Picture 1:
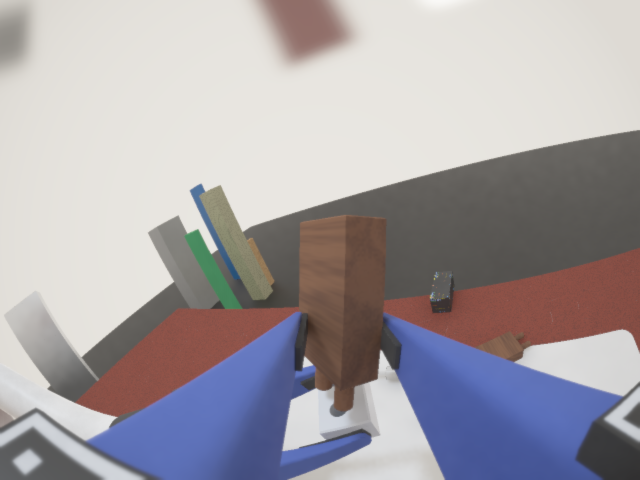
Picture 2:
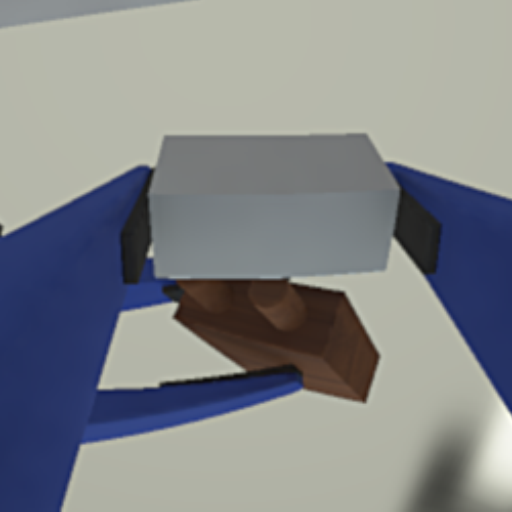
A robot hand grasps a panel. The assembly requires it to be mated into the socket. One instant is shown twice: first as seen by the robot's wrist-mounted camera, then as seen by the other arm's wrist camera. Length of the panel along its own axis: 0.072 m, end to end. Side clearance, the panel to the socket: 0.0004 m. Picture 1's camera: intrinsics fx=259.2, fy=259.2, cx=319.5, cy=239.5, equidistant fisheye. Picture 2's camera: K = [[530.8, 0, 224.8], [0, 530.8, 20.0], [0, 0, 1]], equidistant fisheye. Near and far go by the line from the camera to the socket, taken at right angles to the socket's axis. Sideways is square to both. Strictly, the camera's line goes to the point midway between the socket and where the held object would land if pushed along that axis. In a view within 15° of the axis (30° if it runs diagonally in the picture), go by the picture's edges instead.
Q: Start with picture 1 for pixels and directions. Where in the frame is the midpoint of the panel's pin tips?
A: (332,396)

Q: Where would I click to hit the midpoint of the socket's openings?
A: (337,393)

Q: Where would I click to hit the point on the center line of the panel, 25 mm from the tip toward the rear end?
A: (334,343)

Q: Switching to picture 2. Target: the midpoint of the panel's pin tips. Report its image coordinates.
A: (227,279)

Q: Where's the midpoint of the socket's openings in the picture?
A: (263,248)

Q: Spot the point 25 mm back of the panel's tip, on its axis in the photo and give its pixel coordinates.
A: (267,320)

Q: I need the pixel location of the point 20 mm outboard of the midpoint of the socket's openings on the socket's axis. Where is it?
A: (260,324)

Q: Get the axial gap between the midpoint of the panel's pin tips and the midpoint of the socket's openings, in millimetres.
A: 7.9 mm

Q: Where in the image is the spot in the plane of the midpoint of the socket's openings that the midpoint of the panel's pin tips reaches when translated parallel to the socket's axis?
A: (227,247)

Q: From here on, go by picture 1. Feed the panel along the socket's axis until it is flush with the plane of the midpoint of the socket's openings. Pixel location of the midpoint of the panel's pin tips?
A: (339,405)

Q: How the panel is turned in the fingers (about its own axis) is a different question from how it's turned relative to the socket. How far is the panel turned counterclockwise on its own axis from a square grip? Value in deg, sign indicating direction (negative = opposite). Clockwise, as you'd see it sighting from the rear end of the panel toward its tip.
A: 26

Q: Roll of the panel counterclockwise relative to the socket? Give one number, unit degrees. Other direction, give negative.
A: 28

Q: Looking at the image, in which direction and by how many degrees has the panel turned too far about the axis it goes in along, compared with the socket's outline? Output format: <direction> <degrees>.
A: counterclockwise 28

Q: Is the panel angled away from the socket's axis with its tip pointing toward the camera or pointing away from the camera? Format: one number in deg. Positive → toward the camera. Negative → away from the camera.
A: 12

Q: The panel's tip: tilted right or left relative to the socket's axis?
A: left

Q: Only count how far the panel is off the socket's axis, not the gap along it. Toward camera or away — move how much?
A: 6.3 mm away from the camera.

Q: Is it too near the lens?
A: Yes

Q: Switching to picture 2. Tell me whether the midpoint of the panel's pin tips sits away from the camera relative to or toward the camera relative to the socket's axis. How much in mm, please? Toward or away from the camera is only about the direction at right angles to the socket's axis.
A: away, 0.2 mm
